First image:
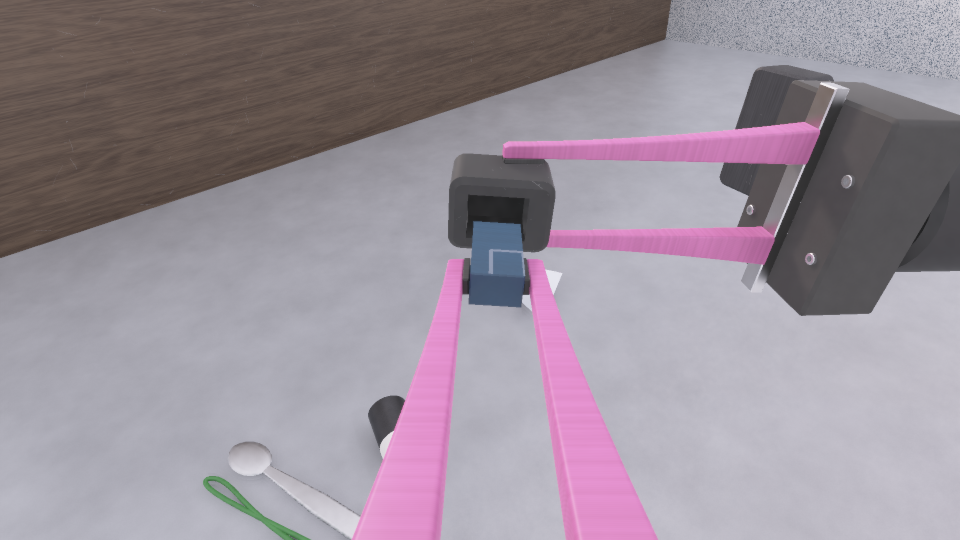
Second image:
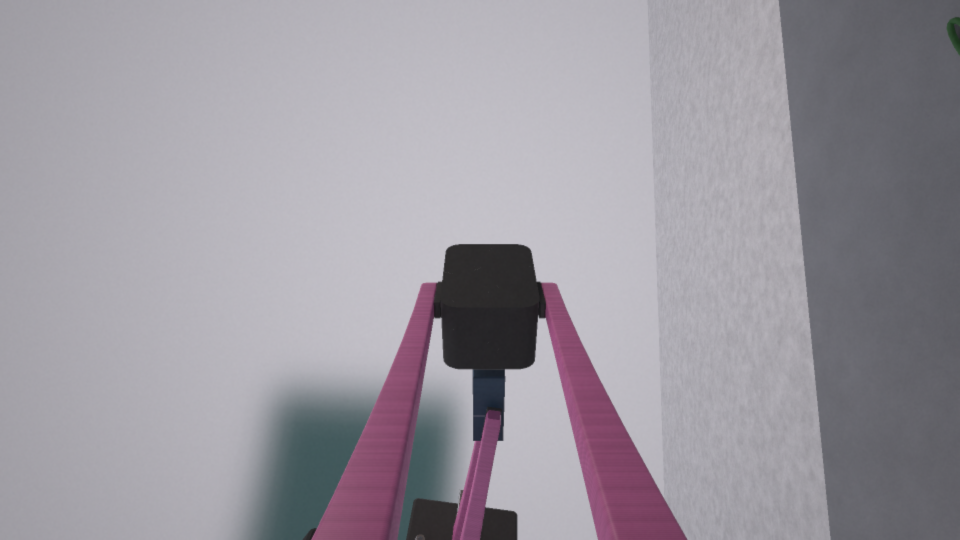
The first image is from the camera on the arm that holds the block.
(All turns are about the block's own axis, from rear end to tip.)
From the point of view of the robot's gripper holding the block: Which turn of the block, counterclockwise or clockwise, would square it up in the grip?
counterclockwise
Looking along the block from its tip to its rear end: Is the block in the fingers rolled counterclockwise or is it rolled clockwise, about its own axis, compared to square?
counterclockwise
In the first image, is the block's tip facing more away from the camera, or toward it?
away
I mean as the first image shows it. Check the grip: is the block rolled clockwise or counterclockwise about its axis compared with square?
clockwise
